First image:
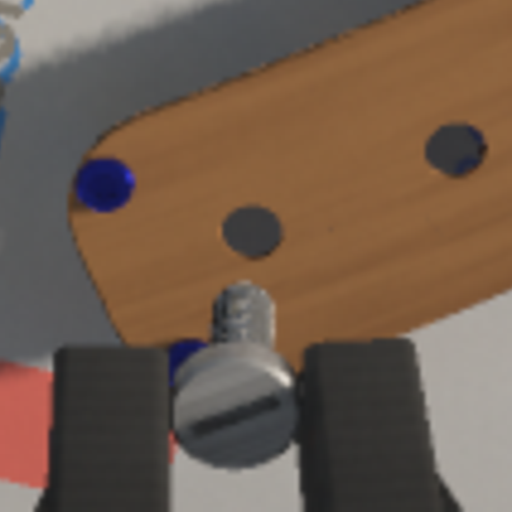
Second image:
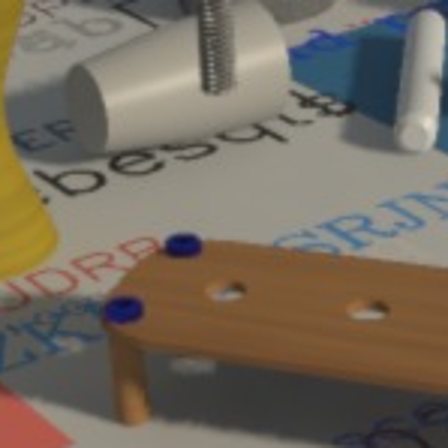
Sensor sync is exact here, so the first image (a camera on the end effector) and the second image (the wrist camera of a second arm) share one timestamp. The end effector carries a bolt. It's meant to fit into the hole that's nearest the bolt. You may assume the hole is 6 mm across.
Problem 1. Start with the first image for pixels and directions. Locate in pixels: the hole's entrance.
(251, 232)
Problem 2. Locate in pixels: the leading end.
(242, 307)
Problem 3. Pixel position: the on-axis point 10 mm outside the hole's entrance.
(250, 258)
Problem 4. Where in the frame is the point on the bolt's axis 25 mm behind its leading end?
(235, 404)
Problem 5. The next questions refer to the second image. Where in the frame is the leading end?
(218, 89)
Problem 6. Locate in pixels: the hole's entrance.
(225, 290)
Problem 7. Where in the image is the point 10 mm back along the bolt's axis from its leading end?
(214, 13)
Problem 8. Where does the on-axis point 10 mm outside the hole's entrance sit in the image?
(222, 223)
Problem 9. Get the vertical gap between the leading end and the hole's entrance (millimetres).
29 mm
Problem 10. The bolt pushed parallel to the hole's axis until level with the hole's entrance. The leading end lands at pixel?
(227, 287)
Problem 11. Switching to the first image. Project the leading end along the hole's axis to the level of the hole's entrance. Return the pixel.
(248, 226)
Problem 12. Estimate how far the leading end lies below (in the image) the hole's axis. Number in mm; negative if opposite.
-1
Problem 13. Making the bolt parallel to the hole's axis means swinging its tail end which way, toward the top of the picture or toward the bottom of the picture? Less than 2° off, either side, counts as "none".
none
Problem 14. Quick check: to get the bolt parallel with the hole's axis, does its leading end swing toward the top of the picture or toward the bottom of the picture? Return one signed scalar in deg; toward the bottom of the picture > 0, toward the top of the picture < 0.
1
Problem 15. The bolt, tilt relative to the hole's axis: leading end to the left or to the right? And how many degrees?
0°
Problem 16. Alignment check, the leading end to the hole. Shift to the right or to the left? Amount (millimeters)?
0 mm
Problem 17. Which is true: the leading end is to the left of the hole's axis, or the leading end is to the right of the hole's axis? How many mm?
0 mm
